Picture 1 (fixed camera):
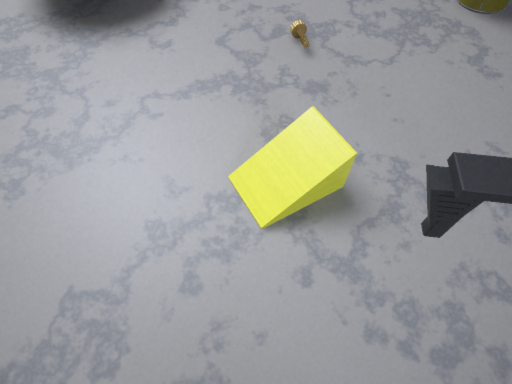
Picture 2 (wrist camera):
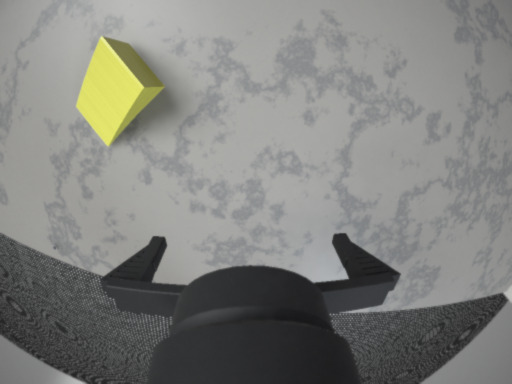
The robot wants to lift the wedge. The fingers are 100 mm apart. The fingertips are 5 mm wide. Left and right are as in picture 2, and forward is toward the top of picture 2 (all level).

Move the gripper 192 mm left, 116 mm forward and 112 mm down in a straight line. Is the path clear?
No.
